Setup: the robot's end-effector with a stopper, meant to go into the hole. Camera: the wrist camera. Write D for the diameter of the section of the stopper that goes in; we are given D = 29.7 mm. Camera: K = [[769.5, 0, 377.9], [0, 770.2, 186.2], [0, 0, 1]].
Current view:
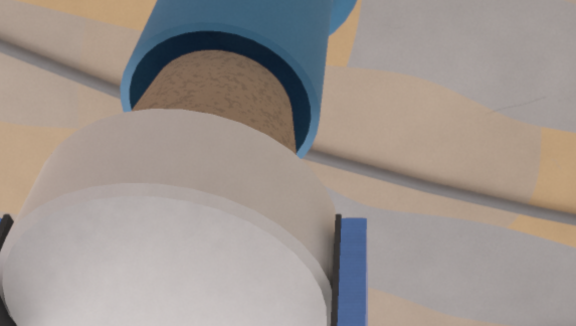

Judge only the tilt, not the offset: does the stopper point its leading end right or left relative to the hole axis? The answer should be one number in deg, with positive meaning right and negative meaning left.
-0.4

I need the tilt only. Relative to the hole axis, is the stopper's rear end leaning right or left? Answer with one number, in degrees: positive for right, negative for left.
0.4
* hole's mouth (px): (220, 110)
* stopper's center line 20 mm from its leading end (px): (200, 190)

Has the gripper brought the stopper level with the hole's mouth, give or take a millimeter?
yes
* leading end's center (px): (221, 111)
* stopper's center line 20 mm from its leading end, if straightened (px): (199, 190)
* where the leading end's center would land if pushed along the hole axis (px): (221, 110)
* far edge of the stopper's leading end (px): (207, 162)
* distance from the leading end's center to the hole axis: 0.1 mm
